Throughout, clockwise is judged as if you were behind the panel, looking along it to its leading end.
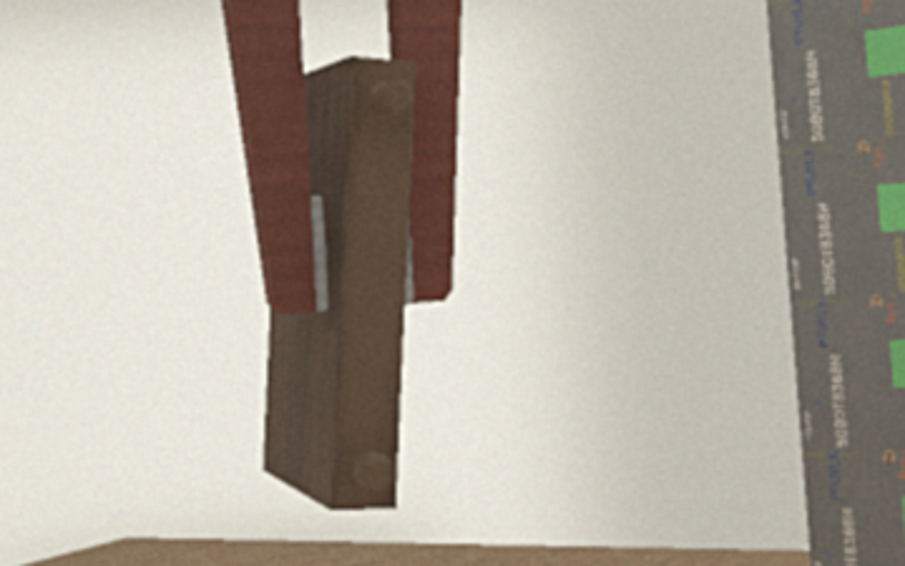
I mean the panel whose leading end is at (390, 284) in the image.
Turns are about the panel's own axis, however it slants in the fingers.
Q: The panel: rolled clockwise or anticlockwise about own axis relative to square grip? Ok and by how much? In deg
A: 6.0° anticlockwise

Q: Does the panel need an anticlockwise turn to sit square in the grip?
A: no
